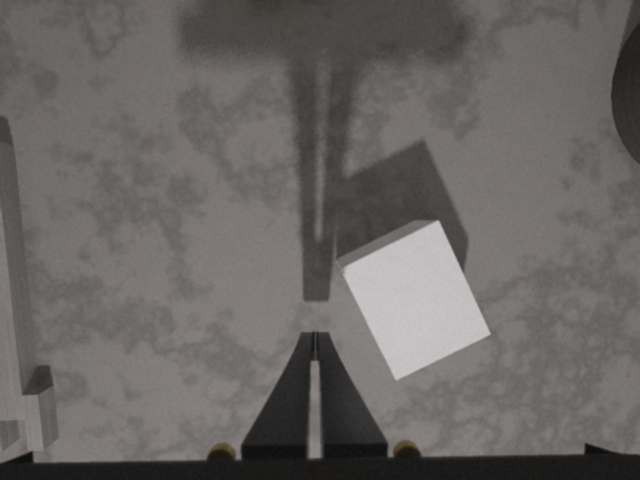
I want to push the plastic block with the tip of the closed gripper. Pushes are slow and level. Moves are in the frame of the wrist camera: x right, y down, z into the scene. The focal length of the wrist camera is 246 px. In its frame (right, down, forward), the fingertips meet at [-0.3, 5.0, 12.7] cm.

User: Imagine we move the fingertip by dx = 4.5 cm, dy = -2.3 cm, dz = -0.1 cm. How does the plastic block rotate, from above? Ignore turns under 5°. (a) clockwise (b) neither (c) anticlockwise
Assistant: b
